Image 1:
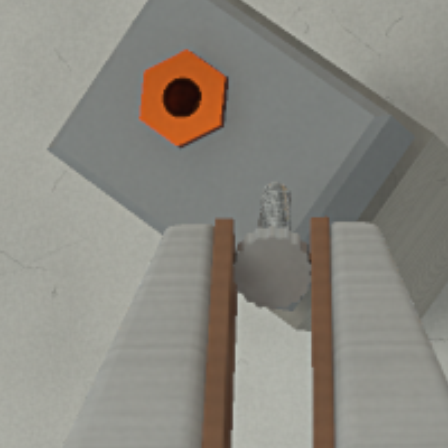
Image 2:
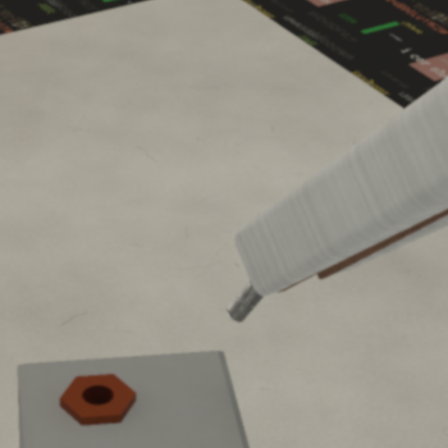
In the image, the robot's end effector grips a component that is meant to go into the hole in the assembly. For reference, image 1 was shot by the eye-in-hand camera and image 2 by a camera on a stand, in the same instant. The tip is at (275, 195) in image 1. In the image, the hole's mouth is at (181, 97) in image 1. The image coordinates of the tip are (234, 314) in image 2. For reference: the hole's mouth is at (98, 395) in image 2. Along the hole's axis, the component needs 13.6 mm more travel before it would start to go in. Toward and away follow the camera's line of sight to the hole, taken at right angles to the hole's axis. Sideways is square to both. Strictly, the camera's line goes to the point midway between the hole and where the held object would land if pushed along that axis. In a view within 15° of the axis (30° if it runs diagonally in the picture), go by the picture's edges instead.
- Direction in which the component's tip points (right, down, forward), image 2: [-0.49, 0.67, 0.56]
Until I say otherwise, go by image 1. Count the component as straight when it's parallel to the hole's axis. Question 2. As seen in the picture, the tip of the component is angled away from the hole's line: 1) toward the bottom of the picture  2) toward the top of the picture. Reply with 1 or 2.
2
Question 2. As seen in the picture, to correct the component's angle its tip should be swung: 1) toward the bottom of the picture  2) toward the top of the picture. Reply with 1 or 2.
1
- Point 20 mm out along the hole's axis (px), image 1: (121, 64)
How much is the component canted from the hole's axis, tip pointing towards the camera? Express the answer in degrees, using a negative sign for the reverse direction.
-24
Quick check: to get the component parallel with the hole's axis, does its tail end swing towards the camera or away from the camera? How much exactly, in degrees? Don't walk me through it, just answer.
Away, 24 deg
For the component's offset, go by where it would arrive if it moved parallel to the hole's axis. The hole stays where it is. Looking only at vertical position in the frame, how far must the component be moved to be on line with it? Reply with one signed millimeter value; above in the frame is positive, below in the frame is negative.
+4.6 mm
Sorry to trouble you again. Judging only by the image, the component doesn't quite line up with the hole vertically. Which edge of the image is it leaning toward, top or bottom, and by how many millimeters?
Bottom, 4.6 mm
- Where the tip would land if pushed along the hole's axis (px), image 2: (231, 394)
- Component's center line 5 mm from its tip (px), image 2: (253, 292)
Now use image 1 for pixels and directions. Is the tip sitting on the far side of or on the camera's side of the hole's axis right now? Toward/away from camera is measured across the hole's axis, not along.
Camera's side
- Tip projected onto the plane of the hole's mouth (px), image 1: (305, 208)
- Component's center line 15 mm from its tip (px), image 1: (273, 256)
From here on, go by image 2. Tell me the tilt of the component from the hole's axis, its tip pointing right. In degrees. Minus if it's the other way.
-28
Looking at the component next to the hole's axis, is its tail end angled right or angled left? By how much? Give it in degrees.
Right, 28 deg
